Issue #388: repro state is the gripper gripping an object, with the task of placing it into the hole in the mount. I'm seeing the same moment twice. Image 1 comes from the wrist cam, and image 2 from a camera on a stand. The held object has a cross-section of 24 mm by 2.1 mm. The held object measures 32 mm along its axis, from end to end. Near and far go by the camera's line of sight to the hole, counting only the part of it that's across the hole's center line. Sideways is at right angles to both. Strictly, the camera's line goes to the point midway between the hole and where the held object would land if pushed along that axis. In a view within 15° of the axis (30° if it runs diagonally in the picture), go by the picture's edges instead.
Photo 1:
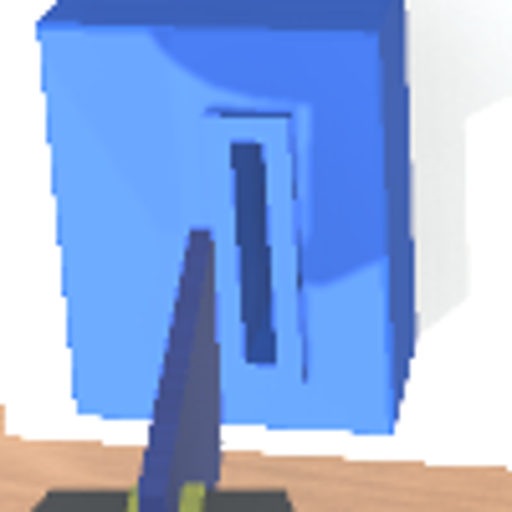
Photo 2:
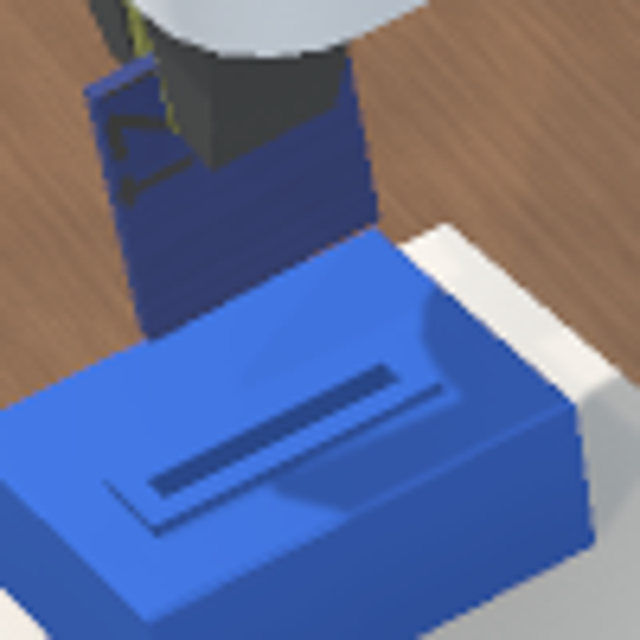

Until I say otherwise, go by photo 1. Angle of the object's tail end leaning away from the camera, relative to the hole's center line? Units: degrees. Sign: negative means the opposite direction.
2
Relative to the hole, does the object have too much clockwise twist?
Yes.
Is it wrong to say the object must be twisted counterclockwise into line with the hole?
No
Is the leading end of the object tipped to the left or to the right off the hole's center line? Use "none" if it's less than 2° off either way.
Left
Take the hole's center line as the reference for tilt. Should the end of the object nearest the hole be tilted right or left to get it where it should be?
right
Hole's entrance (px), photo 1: (254, 255)
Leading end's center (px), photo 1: (207, 338)
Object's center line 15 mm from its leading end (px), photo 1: (187, 456)
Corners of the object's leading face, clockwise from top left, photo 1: (189, 227), (213, 227), (224, 443), (201, 443)
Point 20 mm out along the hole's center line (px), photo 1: (203, 371)
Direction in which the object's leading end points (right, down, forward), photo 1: [-0.01, -0.37, 0.93]
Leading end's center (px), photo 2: (261, 276)
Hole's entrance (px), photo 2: (275, 429)
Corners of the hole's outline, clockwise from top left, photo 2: (145, 480), (382, 361), (402, 379), (165, 498)
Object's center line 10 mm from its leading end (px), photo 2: (245, 201)
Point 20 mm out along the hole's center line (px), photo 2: (245, 257)
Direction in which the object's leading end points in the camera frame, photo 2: [0.05, 0.71, 0.70]
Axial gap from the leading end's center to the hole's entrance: 17.0 mm
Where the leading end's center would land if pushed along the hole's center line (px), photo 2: (286, 421)
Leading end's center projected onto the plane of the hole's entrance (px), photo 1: (250, 243)
